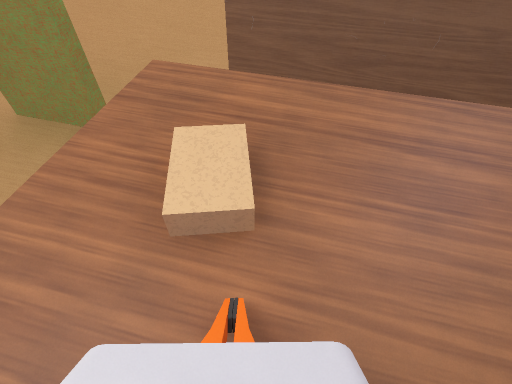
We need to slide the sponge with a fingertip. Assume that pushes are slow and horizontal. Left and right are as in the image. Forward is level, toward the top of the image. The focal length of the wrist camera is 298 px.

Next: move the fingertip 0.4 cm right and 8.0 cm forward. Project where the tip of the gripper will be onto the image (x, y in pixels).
(244, 198)

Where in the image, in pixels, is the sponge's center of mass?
(211, 174)

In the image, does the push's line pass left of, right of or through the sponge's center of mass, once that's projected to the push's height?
Right of it

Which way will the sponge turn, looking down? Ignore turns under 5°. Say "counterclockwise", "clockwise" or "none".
counterclockwise
